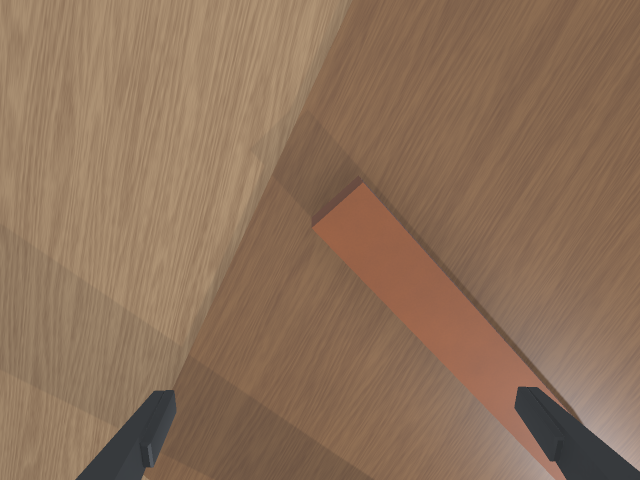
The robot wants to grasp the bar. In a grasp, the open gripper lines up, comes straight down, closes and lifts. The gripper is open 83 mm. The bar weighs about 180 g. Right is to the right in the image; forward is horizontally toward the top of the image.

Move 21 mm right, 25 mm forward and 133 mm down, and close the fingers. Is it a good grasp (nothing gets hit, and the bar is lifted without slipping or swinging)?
No

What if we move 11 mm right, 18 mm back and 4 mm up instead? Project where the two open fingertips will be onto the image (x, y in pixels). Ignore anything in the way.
[223, 473] and [555, 468]

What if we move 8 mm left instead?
[140, 400] and [481, 397]

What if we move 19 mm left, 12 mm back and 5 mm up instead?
[92, 455] and [438, 451]

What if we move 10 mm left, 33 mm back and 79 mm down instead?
[213, 343] and [401, 342]
